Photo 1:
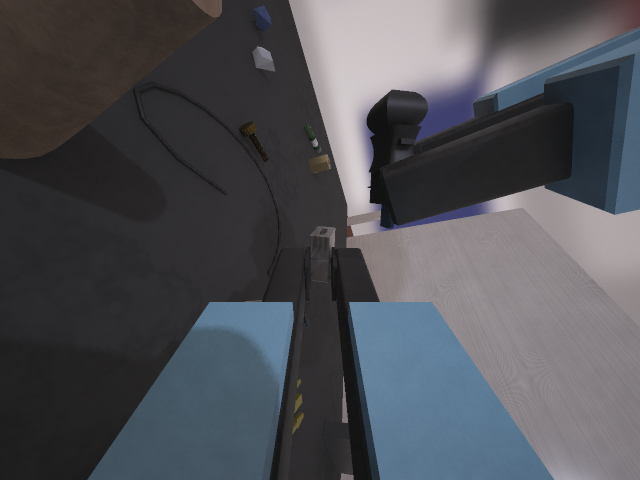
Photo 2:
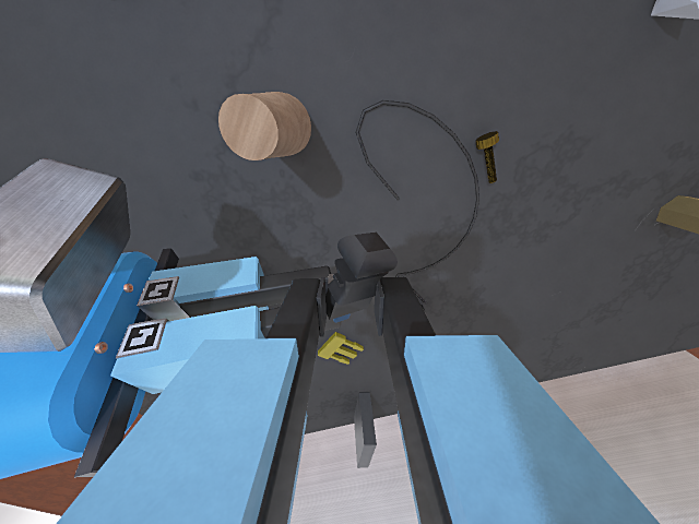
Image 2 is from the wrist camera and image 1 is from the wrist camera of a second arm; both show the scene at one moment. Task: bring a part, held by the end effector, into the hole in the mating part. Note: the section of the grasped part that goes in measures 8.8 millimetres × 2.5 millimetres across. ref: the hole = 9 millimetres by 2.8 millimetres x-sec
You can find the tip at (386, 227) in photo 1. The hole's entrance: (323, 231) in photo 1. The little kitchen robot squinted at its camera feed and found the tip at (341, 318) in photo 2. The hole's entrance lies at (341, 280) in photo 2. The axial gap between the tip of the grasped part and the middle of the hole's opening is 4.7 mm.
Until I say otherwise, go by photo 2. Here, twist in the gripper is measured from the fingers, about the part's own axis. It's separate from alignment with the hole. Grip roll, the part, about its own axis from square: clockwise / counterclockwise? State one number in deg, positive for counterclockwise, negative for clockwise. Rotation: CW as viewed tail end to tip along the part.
27
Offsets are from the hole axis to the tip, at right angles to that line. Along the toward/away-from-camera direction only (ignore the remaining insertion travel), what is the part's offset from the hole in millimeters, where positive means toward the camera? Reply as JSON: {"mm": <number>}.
{"mm": 28.1}
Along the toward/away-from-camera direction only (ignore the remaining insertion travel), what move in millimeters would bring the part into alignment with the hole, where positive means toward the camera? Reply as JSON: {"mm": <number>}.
{"mm": -28.1}
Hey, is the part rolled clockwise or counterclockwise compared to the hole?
counterclockwise
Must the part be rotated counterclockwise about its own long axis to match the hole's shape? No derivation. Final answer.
no
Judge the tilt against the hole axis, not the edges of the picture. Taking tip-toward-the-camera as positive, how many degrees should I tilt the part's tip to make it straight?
-4 degrees
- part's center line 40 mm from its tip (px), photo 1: (394, 125)
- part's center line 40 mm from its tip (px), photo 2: (364, 261)
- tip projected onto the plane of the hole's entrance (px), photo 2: (340, 323)
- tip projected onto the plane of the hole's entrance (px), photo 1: (385, 237)
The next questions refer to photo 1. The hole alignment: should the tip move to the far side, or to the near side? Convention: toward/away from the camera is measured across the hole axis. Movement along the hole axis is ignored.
far side
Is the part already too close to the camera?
Yes
